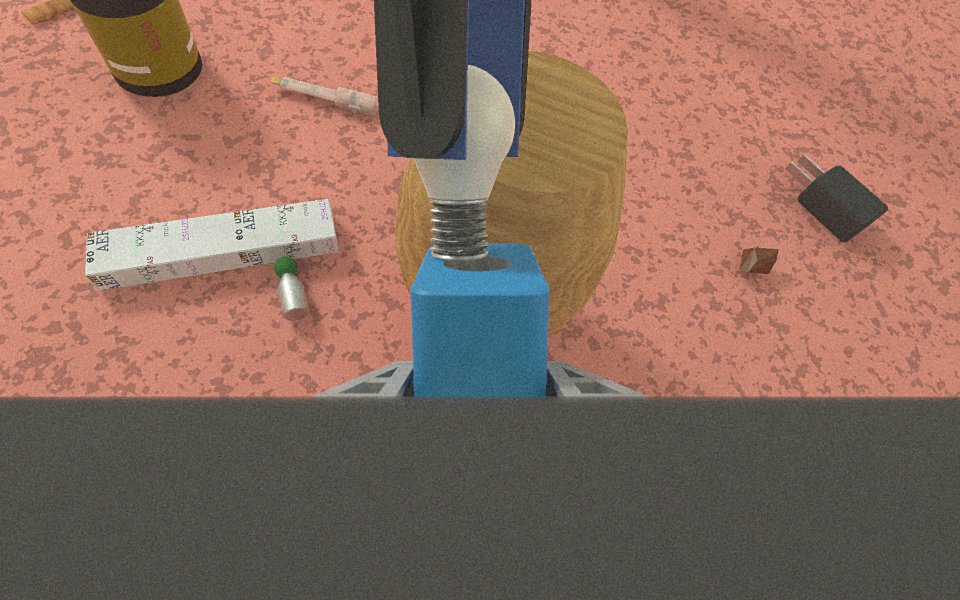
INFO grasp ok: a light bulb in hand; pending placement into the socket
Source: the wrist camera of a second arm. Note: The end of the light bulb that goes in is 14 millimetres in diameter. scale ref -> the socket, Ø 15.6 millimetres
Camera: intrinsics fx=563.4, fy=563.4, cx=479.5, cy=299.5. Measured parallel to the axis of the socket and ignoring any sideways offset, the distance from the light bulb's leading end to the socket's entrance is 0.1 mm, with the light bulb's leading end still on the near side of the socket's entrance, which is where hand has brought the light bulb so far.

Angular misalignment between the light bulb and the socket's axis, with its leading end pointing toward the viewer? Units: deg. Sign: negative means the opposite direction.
0
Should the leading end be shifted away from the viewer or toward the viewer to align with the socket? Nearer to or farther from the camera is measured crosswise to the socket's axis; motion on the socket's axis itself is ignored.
Toward
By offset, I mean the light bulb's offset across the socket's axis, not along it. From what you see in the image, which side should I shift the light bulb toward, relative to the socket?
The right
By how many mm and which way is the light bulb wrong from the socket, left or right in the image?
4 mm left
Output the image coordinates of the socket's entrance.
(477, 263)
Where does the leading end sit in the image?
(459, 255)
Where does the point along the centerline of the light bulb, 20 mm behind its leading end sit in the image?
(458, 169)
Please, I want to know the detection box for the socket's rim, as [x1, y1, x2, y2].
[442, 256, 511, 271]
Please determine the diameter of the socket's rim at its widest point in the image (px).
69 px
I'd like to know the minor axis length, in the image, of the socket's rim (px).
15 px
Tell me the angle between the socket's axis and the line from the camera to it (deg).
77°
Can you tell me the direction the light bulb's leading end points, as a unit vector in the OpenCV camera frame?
[0.00, 0.96, 0.28]
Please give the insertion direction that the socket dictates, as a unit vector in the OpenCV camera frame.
[0.00, 0.96, 0.28]
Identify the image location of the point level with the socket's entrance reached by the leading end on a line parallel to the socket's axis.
(459, 256)
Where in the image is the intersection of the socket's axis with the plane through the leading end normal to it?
(477, 262)
